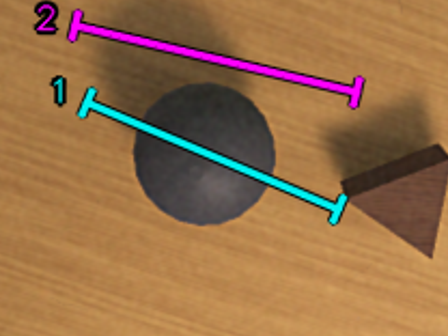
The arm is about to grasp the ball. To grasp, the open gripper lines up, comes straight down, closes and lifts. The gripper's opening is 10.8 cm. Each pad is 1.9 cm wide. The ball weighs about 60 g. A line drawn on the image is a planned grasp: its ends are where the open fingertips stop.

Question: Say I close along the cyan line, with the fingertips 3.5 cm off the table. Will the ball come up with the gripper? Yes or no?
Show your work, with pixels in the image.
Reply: Open fingertips: [87, 102] and [338, 209]
Way in: clear.
The fingers overlap it by 2.2 cm from their tips.
Width at the pads: 5.5 cm
Once gripped, the pads press on it about 10° from head-on.
Weight: about 60 g
Center of mass: [204, 154], 0.3 cm horizontally from the middle of where it's gripped
The pads can hold that.
Answer: Yes
